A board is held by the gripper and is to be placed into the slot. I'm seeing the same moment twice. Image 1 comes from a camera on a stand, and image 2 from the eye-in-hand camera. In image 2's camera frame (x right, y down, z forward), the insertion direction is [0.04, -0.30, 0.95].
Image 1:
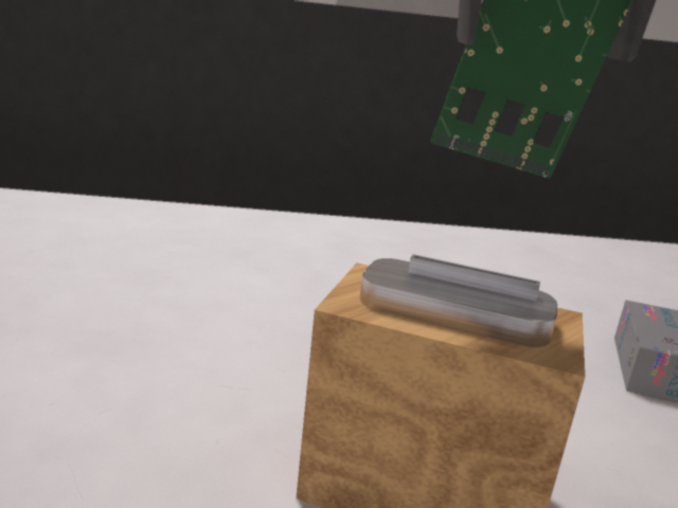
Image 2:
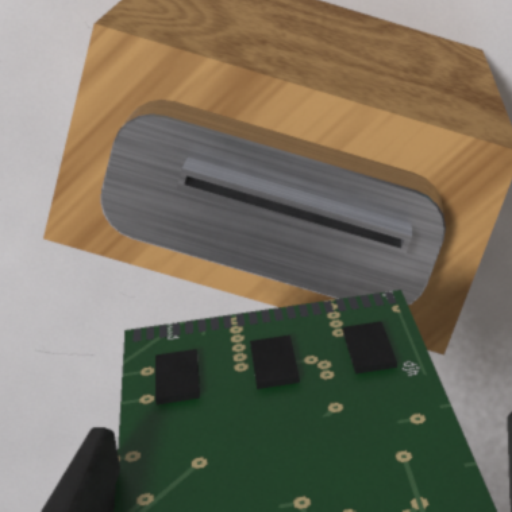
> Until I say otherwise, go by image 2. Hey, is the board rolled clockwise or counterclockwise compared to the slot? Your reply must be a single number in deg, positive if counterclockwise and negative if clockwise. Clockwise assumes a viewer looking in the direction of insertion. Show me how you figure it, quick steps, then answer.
Across its leading end, its midline runs from (127, 333) to (399, 293)
Matched to the slot, that would run from (129, 288) to (392, 336)
So it's rolled about 21° counterclockwise
Final answer: +21
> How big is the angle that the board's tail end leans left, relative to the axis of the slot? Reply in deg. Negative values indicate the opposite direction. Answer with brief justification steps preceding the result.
Leading end at (265, 313)
30 mm back along its center line: (287, 431)
If it were straight, that would be at (241, 425)
The difference has a component of 45.7 px right
At about 7.58 px/mm, that's 45.7 / 7.58 = 6.0 mm
Its tail end leans asin(6.0 / 30) = 12° that way, so its leading end points left
Final answer: -12
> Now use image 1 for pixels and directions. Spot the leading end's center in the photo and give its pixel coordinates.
(490, 160)
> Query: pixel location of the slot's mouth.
(474, 269)
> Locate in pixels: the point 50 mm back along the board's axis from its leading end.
(553, 11)
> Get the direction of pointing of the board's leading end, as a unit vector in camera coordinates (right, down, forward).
[-0.29, 0.87, 0.40]
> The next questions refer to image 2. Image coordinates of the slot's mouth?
(294, 212)
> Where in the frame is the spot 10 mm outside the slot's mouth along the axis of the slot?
(290, 233)
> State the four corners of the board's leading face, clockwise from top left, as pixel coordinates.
(126, 329), (399, 289), (399, 297), (128, 337)
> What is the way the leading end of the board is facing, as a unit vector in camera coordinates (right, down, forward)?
[-0.15, -0.34, 0.93]
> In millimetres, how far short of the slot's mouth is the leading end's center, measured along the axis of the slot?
40.6 mm
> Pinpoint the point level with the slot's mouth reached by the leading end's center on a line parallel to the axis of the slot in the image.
(286, 211)
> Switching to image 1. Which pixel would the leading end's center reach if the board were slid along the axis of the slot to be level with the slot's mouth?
(469, 268)
